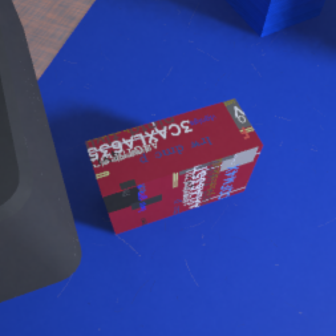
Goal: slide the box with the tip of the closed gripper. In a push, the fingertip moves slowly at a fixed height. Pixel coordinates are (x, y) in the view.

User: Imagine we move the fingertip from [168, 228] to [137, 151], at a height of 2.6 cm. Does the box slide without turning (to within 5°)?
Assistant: No.
